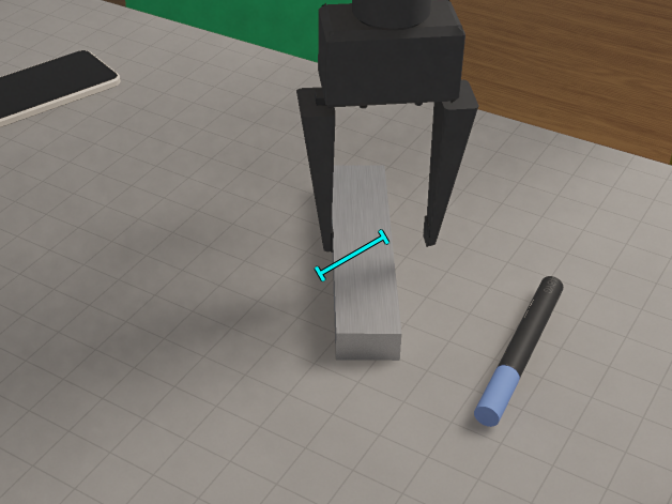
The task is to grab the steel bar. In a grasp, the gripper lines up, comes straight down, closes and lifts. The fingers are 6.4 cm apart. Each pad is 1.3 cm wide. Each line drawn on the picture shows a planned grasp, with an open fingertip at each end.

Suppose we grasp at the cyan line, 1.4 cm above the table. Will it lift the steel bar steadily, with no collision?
No
